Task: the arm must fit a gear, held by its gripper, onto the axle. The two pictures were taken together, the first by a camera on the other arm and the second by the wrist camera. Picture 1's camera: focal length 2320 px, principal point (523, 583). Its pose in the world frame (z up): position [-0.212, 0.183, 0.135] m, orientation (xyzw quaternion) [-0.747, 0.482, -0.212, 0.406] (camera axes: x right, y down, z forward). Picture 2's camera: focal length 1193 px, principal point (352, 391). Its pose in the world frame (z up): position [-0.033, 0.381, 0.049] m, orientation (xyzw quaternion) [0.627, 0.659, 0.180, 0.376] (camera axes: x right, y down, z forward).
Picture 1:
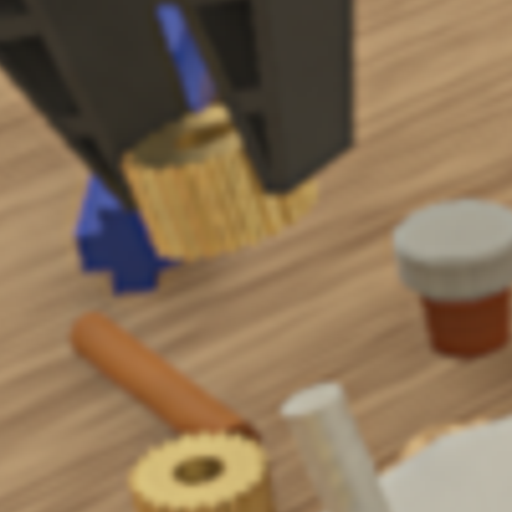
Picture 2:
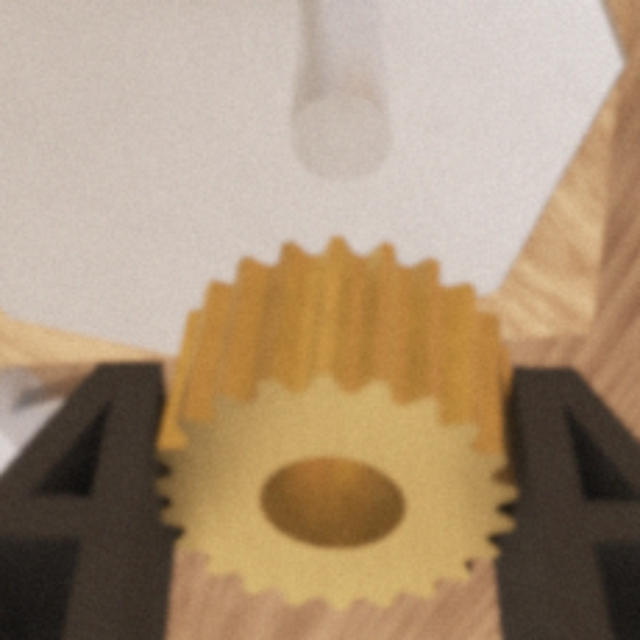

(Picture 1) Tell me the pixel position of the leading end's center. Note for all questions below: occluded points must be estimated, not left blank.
(237, 220)
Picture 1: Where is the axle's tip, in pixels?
(311, 399)
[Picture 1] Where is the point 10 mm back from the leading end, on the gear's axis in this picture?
(213, 155)
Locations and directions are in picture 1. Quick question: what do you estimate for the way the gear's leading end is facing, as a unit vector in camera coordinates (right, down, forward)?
[0.27, 0.83, 0.49]
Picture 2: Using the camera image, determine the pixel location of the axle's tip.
(341, 139)
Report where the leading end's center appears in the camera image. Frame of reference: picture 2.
(344, 365)
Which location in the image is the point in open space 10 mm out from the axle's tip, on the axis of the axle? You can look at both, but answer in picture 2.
(341, 207)
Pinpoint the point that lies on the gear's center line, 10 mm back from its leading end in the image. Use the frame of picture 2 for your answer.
(335, 469)
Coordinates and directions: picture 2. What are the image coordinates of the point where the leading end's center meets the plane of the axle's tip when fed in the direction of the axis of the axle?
(343, 139)
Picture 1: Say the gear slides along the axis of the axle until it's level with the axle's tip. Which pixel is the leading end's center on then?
(311, 399)
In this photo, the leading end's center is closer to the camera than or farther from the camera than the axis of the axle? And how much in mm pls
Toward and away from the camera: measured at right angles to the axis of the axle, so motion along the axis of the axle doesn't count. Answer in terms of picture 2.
0 mm
